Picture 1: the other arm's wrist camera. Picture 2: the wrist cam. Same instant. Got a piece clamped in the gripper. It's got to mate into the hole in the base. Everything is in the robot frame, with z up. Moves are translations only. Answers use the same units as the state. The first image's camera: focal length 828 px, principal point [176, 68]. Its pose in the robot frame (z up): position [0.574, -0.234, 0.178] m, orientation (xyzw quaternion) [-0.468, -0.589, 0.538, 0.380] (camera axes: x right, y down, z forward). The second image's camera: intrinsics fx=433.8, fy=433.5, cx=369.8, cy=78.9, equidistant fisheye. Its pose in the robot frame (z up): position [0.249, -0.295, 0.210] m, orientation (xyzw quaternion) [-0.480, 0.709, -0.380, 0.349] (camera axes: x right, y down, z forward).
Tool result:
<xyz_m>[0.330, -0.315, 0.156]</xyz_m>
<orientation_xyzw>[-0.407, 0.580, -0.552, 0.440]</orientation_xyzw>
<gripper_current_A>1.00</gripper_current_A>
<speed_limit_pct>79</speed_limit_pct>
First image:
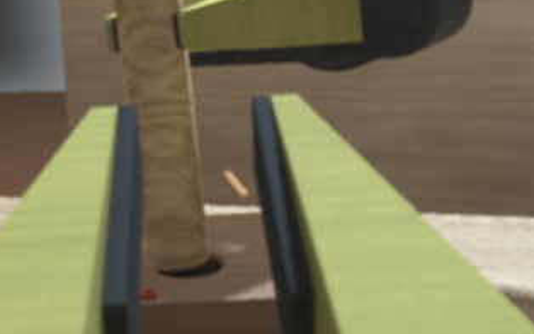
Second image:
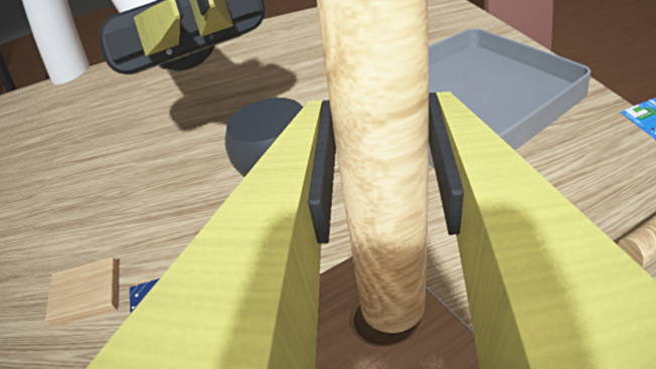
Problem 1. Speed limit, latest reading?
79%

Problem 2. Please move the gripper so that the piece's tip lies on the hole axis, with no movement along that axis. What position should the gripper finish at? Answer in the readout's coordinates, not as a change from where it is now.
[0.329, -0.311, 0.156]
